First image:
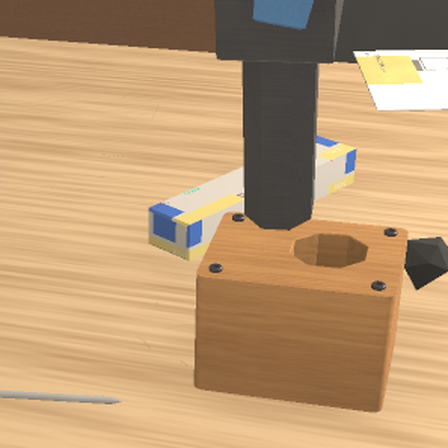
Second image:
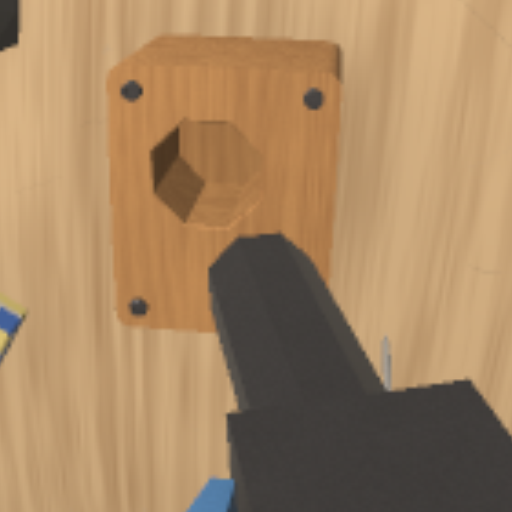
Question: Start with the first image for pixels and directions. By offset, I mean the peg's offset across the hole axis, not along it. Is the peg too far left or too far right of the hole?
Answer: left
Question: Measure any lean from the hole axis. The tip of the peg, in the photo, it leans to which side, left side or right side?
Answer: right
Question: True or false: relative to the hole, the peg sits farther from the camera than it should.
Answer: False
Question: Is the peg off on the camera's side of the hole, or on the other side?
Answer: the camera's side
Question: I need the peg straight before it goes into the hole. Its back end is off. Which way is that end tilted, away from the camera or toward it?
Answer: Toward the camera.
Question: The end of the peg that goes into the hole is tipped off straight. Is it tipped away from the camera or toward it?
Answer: away
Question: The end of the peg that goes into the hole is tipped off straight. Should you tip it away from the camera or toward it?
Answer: toward
